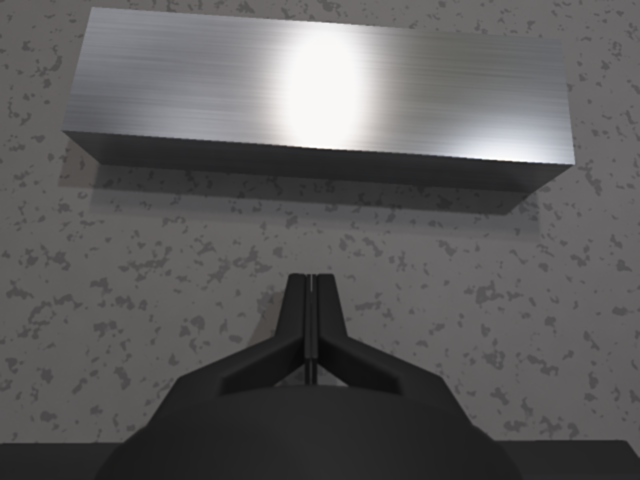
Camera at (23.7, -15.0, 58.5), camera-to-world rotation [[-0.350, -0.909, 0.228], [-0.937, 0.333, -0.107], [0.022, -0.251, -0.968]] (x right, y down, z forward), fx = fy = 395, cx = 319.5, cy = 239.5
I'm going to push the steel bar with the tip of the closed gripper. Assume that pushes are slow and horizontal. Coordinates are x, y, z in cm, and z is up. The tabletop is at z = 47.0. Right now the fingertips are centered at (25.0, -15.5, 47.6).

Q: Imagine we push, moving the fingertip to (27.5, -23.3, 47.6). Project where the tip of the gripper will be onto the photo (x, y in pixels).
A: (519, 126)

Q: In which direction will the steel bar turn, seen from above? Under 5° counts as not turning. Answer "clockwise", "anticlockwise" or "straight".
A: anticlockwise
